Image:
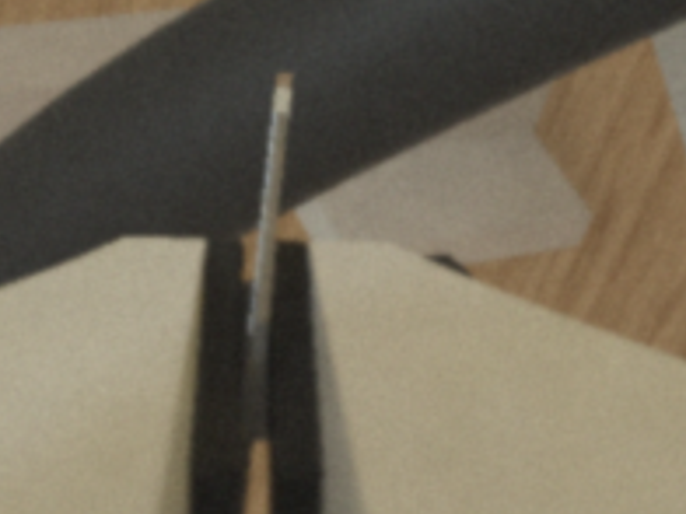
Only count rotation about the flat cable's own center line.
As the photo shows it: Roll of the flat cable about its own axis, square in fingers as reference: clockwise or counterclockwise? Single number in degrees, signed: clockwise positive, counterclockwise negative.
5
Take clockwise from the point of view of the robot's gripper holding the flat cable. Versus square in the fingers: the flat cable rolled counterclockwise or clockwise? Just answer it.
clockwise
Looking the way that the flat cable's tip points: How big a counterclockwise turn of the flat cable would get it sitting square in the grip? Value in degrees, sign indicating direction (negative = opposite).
5
